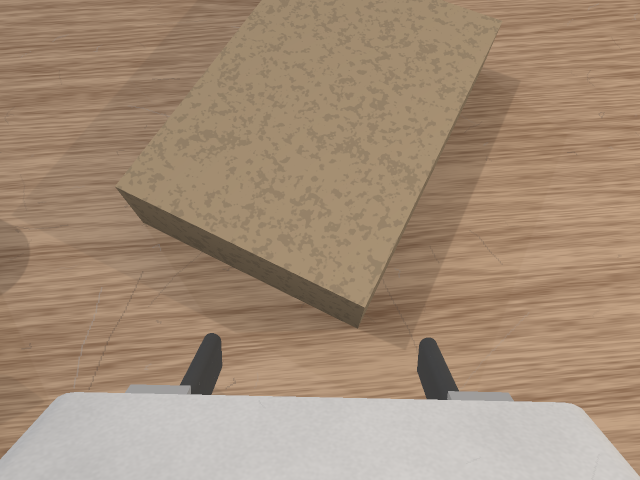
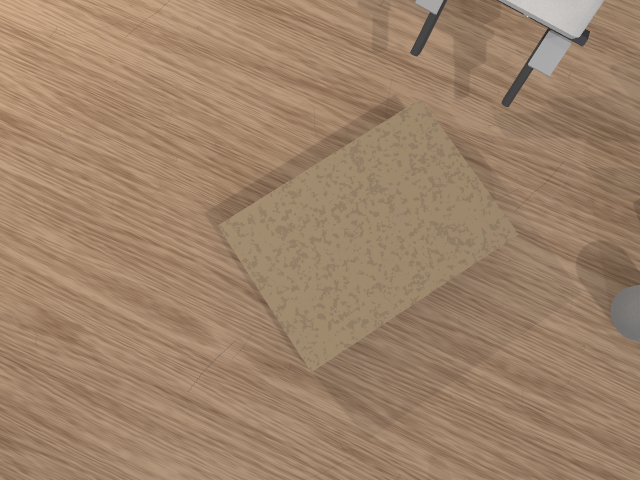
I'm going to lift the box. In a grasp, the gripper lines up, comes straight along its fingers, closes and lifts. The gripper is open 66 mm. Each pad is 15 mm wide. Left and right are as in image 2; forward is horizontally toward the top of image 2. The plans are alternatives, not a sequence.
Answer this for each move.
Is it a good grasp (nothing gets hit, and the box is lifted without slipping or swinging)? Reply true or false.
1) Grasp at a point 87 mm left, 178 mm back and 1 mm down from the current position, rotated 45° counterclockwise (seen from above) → false
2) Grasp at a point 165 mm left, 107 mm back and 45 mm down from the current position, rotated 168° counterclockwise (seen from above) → false
